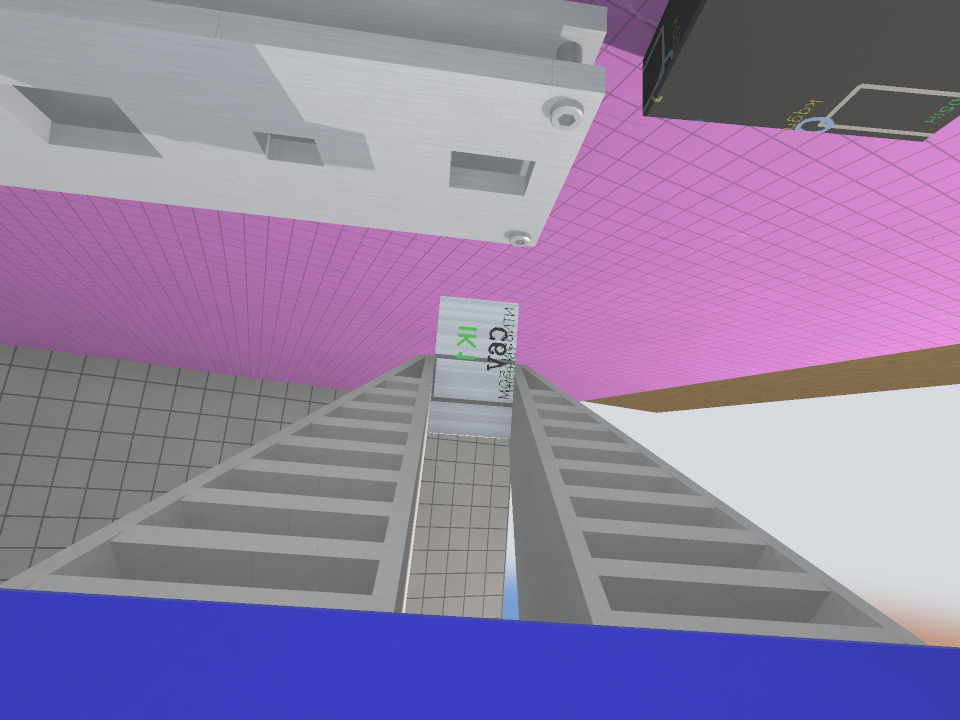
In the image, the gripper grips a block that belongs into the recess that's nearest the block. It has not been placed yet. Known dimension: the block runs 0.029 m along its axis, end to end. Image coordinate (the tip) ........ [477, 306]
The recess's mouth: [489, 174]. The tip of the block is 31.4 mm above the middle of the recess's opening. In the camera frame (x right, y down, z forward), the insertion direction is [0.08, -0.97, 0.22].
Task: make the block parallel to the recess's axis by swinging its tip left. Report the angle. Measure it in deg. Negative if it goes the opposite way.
0
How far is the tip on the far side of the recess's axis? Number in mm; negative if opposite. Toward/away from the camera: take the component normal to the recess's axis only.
3.7
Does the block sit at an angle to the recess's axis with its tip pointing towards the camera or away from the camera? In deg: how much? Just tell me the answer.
towards, 3°
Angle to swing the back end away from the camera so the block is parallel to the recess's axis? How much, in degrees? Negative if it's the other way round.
-3
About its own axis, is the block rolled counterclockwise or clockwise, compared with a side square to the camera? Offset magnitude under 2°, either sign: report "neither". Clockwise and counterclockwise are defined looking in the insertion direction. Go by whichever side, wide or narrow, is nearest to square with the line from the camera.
clockwise
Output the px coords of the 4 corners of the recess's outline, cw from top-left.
[450, 150], [535, 161], [524, 196], [448, 186]
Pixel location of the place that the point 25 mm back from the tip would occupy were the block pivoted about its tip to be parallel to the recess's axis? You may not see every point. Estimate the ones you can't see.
[468, 417]
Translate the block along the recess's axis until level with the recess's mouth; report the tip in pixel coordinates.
[487, 183]
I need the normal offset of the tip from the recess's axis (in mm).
3.7 mm
